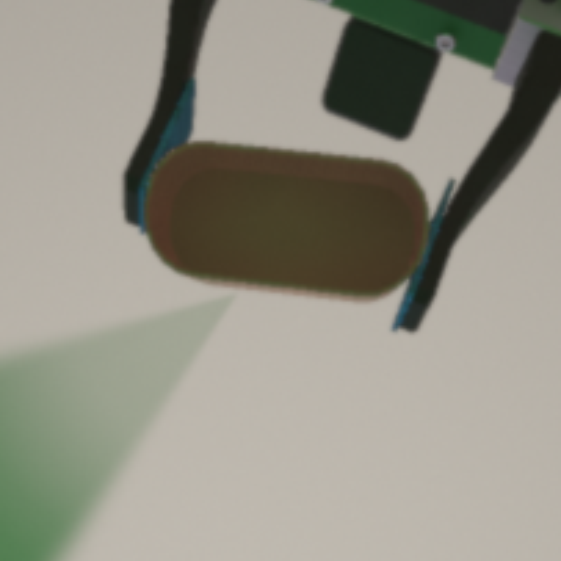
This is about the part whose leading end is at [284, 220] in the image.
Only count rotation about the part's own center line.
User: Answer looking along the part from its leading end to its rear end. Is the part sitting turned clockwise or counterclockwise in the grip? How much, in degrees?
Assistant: 13° counterclockwise
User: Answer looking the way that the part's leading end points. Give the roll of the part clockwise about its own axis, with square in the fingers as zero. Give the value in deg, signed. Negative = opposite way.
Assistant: 13
